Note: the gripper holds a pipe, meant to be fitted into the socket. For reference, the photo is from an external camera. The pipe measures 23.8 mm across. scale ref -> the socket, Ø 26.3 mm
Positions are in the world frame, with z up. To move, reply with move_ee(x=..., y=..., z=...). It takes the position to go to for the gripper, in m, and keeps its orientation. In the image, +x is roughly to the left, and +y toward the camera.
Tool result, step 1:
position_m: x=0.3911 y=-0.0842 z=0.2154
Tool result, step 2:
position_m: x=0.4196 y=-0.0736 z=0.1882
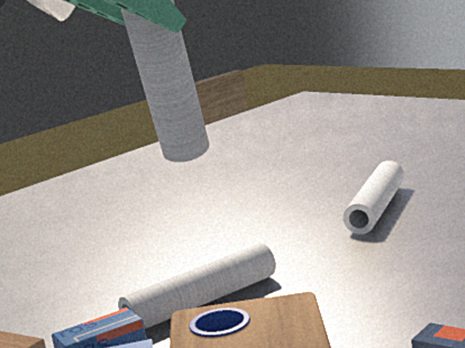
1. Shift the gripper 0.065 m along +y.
move_ee(x=0.4196, y=-0.0086, z=0.1882)
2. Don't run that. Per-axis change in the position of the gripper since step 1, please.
x=0.0285 y=0.0106 z=-0.0272
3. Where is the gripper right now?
x=0.4196 y=-0.0736 z=0.1882
